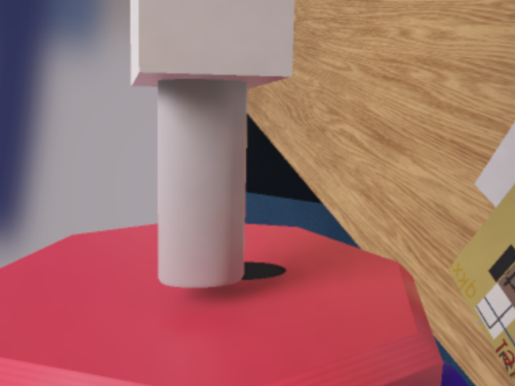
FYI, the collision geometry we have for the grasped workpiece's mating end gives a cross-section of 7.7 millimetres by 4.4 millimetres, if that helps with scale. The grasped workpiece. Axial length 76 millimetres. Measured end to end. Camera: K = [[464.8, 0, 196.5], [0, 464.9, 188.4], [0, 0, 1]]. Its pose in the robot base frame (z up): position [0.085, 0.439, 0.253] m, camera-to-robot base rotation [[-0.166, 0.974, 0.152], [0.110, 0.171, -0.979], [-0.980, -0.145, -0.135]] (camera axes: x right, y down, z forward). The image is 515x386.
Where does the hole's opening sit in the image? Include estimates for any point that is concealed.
(245, 270)
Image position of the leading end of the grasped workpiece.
(201, 279)
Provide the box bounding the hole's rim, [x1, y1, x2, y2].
[204, 261, 286, 279]
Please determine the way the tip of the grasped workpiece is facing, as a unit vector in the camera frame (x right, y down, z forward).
[-0.01, 0.99, 0.13]
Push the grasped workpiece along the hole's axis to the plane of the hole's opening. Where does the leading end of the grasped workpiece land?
(201, 300)
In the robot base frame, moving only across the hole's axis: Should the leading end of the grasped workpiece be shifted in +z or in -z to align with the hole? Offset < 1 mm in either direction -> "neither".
-z
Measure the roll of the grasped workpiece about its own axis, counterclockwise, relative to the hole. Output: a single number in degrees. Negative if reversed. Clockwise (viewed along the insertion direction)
7
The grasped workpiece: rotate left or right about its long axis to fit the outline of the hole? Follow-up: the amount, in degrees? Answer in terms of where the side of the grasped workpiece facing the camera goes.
7° left
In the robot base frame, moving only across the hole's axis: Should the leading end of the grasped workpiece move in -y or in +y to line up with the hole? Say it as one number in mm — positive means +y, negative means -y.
-7.1
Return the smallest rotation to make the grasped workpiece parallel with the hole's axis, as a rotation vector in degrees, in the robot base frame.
[0, 1, -3]
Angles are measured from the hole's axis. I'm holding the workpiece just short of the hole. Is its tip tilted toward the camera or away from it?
Toward the camera.
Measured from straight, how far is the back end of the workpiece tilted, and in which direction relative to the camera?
3°, away from the camera
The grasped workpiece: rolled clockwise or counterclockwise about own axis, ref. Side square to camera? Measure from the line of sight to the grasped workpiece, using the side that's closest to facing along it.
counterclockwise
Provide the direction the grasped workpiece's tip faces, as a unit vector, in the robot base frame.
[0.99, 0.05, -0.16]
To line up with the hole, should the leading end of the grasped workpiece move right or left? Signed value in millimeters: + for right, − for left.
4.2
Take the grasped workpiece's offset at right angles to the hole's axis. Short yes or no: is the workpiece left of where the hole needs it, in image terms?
Yes
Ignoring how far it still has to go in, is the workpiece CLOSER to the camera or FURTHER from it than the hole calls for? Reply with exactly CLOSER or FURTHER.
CLOSER
